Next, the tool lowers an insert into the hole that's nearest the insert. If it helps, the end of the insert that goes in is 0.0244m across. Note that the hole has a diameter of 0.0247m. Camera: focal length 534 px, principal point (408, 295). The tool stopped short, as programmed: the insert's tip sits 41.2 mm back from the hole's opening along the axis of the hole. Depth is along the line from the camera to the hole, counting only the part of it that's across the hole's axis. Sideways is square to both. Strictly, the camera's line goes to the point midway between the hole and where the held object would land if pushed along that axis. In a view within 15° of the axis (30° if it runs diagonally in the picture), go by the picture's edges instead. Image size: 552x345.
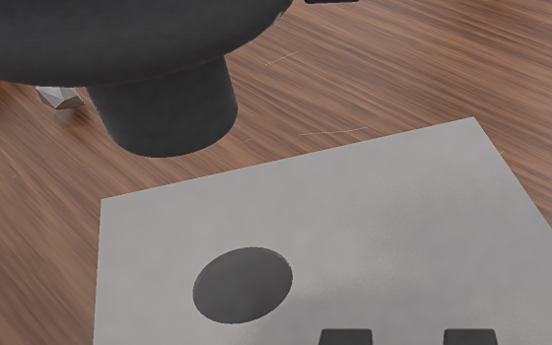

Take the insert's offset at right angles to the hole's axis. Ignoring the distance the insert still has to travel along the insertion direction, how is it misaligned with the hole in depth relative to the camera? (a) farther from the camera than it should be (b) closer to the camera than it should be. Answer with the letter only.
a
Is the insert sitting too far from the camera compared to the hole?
Yes
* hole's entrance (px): (243, 283)
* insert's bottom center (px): (176, 121)
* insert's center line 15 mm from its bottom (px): (147, 45)
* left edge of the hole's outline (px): (194, 302)
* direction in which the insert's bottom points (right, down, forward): [0.00, 0.62, 0.78]
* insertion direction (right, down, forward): [0.03, 0.61, 0.79]
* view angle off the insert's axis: 59 degrees
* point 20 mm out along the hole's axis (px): (217, 225)
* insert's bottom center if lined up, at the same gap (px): (182, 144)
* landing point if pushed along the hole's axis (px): (236, 260)
